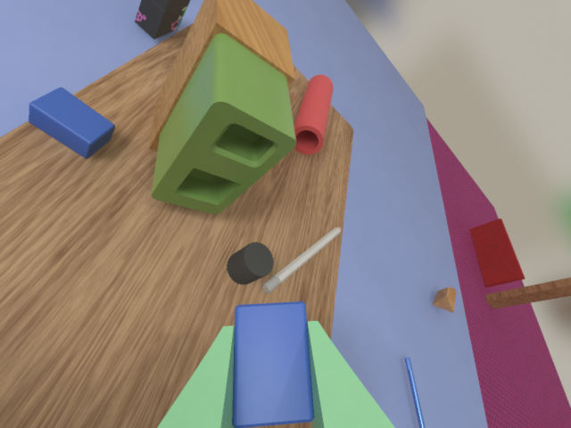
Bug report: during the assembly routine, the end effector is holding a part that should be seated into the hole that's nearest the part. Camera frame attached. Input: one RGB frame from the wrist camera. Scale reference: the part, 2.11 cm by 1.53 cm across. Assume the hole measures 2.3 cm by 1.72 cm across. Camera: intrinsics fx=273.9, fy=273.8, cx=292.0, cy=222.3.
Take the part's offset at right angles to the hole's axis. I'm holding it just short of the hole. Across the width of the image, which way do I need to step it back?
To the left.

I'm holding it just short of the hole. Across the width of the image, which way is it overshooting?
To the right.

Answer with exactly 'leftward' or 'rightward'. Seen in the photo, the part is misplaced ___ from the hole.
rightward

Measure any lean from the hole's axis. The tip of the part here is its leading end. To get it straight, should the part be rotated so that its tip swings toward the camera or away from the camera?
Away from the camera

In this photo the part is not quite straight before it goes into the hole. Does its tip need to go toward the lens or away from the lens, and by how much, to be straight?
Away from the lens, 2.2°

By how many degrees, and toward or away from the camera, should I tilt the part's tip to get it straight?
2.2 degrees, away from the camera.

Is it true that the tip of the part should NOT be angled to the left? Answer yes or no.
no

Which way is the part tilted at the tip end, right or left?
Right

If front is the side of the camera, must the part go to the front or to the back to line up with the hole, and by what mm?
To the back, 9.2 mm.

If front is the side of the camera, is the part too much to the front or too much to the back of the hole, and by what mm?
Too much to the front, 9.2 mm.

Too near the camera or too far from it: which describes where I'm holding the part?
Too near the camera.
